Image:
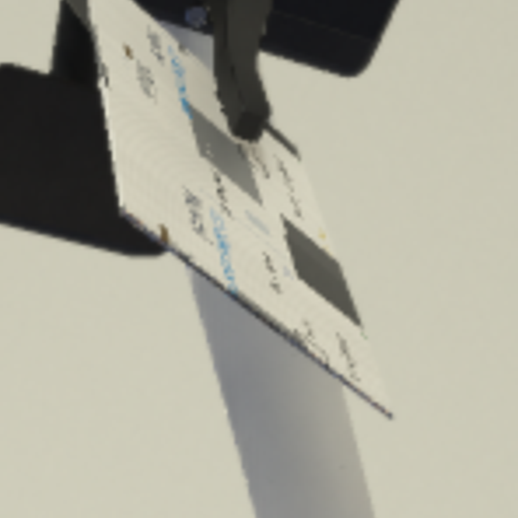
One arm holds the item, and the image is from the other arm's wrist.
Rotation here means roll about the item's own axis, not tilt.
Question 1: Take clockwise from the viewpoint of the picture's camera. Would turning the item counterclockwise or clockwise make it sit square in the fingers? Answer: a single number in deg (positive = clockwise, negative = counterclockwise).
-22
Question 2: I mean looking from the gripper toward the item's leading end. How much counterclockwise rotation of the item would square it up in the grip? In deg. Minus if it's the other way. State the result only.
-22
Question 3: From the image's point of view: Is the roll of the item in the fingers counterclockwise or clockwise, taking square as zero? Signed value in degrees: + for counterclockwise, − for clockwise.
-22
